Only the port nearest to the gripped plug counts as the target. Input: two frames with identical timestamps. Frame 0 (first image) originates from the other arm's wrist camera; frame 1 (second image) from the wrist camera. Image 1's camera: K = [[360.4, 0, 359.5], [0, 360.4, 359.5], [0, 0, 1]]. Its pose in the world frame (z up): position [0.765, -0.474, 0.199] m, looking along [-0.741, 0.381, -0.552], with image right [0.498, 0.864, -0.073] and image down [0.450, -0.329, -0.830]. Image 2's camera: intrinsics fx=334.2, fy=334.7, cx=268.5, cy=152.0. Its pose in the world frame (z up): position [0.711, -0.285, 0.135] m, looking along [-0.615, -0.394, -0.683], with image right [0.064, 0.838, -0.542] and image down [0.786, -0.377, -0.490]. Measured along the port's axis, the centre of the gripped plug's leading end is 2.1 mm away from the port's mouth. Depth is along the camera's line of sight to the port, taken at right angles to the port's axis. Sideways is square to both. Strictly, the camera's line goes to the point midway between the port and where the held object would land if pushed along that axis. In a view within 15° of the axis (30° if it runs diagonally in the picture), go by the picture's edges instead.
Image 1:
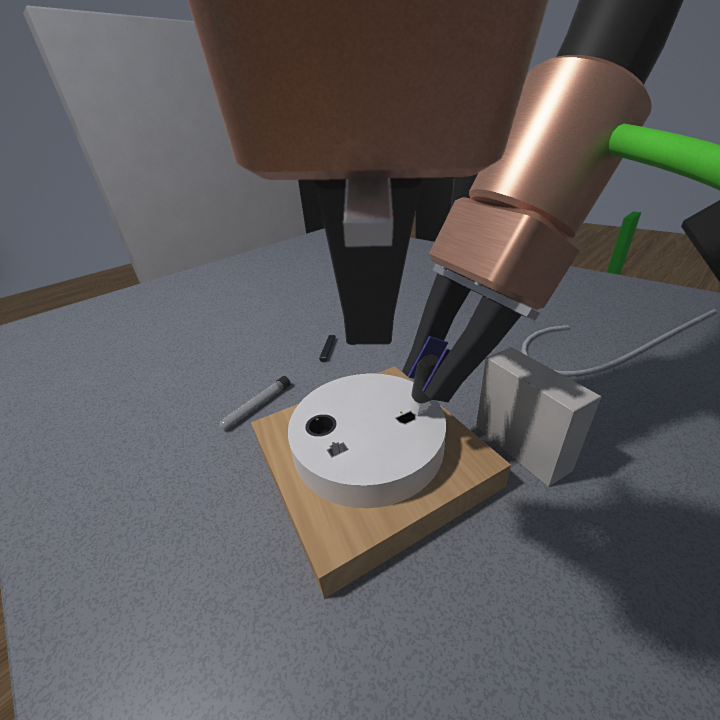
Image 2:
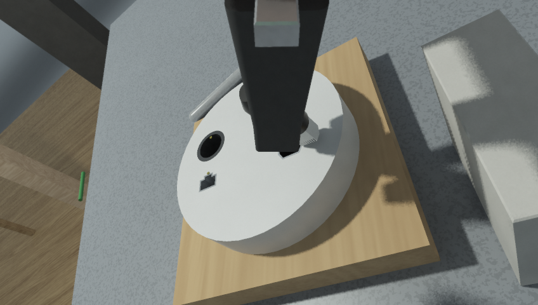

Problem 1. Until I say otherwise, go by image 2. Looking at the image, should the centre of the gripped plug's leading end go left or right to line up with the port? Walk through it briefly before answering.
Tip at (308, 136), port at (289, 148)
Gap along the axis ≈ 2.1 mm
Pushed straight in, it lands at (309, 138)
Its miss has a component of 21.2 px right
Scale that way ≈ 1.8 px/mm
Offset = 21.2 / 1.8 = 11.8 mm
So: Left

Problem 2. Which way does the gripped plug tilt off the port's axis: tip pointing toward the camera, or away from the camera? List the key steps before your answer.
If it were straight, the gripped plug would be seen about 44° from end-on
It's seen about 33° from end-on
Its tail end leans 44 - 33 = 11° toward the camera, so its tip points away from the camera
So: Away

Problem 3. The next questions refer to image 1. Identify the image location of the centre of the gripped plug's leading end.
(419, 409)

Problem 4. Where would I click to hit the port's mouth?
(406, 418)

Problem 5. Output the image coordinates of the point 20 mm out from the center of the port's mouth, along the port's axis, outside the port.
(406, 398)

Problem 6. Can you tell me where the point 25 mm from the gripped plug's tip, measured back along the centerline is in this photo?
(424, 389)

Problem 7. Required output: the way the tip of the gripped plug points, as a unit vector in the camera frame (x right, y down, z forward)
[-0.03, 0.71, 0.70]

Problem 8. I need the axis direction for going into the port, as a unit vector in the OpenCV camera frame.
[0.07, 0.83, 0.55]

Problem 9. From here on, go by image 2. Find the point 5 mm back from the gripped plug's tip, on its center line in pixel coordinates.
(304, 133)

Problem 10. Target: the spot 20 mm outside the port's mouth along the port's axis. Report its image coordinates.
(270, 129)

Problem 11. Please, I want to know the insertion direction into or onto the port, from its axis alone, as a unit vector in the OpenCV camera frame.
[0.54, 0.49, 0.68]

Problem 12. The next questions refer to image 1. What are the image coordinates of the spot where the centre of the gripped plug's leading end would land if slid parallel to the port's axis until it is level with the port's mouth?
(419, 411)
